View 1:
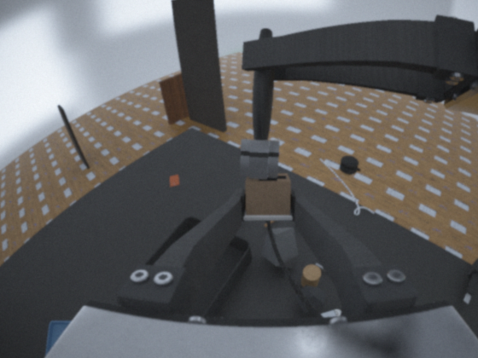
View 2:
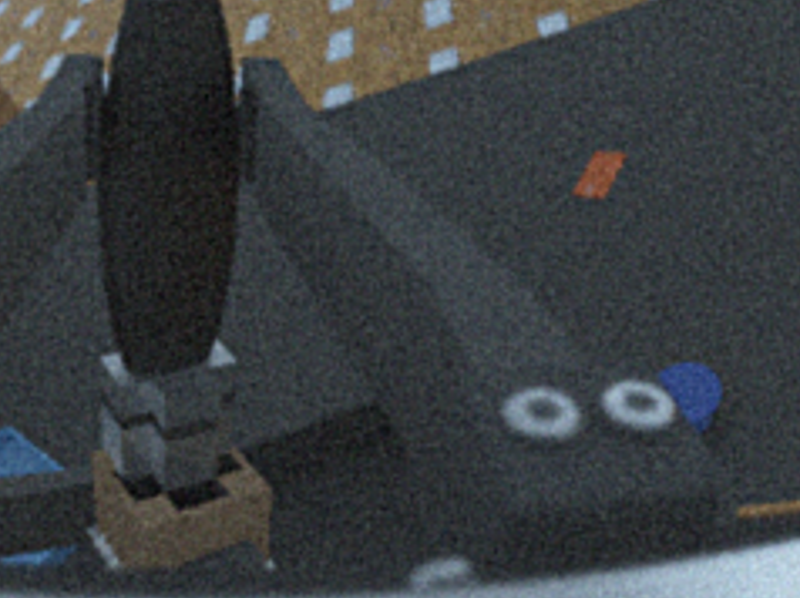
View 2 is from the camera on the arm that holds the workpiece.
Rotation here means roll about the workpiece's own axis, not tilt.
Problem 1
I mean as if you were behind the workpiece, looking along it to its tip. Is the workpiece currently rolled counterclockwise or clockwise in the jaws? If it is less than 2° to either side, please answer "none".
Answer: Counterclockwise
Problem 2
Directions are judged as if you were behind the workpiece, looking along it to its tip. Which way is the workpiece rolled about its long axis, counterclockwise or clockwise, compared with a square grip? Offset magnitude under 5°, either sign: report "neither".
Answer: Counterclockwise
